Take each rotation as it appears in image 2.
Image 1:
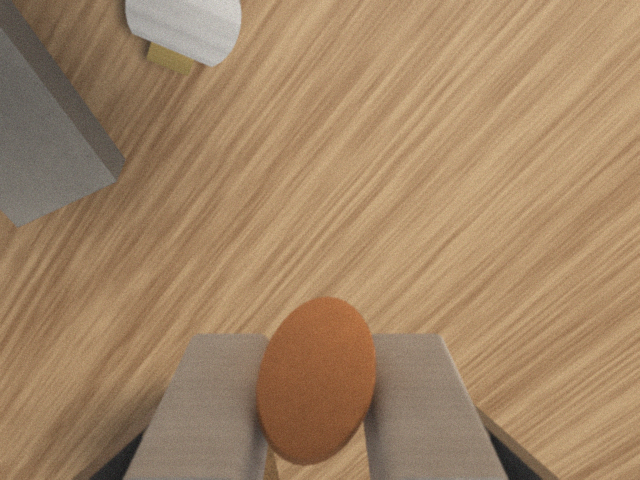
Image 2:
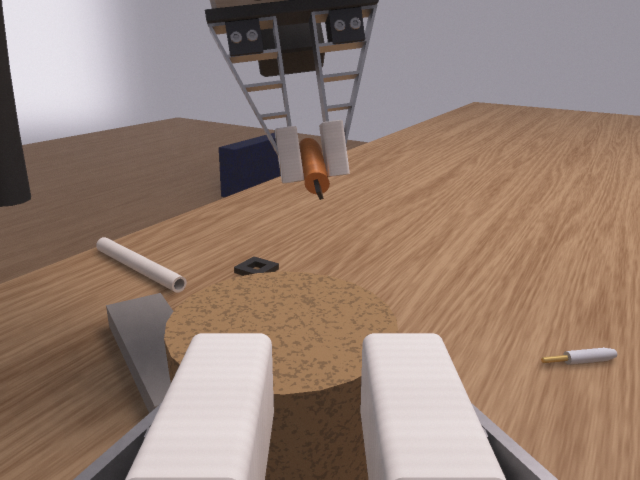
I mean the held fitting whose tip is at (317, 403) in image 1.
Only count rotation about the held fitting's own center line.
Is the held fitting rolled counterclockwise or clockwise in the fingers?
Counterclockwise
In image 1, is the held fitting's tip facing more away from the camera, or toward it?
Away
